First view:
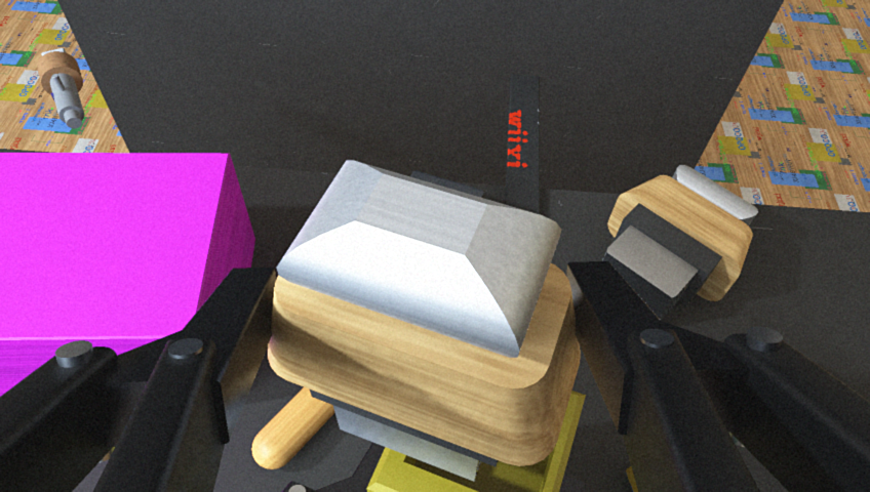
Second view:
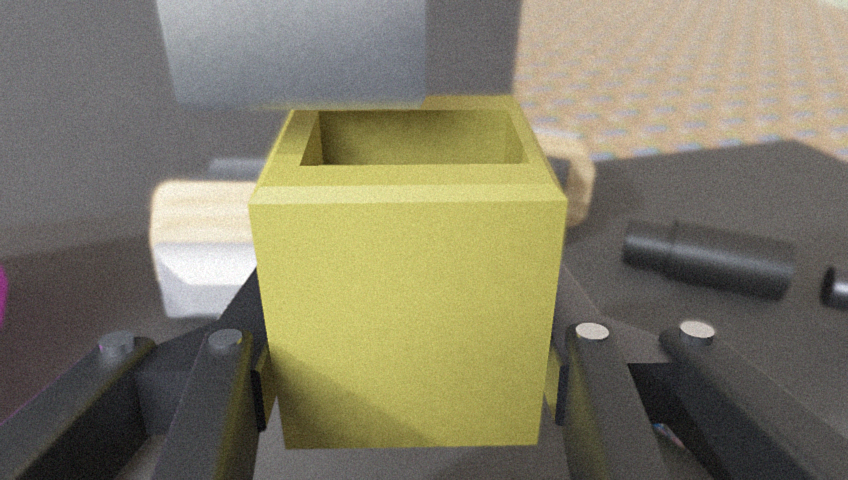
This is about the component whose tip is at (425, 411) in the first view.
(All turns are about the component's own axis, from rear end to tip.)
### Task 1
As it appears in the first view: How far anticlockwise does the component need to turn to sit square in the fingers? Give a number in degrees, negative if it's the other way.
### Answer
23
